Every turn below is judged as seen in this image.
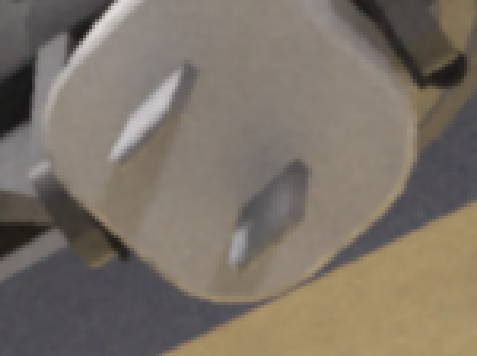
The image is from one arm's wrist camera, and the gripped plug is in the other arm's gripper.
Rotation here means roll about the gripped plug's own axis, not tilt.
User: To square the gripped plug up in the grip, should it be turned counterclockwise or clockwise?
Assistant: clockwise
